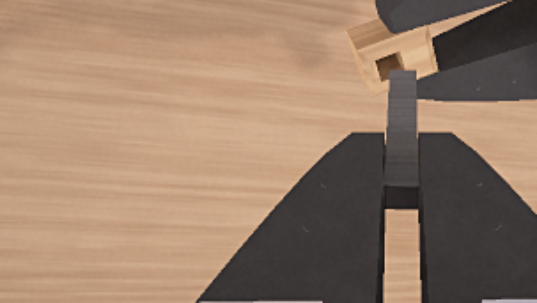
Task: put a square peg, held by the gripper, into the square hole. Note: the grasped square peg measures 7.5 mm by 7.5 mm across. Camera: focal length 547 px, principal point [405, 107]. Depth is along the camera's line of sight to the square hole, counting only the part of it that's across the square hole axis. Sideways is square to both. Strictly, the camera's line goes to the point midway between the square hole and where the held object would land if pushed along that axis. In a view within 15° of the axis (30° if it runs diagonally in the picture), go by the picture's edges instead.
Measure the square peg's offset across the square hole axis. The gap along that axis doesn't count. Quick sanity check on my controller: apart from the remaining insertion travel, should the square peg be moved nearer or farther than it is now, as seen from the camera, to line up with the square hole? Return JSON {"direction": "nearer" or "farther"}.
{"direction": "farther"}
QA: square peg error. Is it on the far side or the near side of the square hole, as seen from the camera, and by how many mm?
Near side, 1.6 mm
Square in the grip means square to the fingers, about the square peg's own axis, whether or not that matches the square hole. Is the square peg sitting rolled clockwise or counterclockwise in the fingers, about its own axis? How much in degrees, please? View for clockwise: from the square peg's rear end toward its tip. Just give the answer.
0°
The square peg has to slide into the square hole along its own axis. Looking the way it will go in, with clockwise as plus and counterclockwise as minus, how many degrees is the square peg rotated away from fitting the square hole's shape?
+13°
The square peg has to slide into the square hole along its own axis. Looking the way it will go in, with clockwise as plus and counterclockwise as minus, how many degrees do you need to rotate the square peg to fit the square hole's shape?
-13°
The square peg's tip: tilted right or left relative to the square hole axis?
Right
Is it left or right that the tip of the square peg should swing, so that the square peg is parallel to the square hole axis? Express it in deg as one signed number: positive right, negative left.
-18
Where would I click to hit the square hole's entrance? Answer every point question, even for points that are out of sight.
[390, 66]
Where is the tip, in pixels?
[403, 80]
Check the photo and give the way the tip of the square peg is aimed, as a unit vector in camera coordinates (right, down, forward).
[0.00, -0.61, 0.79]
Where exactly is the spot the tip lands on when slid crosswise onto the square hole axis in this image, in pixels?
[402, 85]
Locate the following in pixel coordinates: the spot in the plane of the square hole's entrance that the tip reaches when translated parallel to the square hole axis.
[391, 61]
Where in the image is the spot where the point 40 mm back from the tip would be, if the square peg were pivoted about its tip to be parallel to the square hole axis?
[457, 167]
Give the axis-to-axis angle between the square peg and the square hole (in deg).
19°
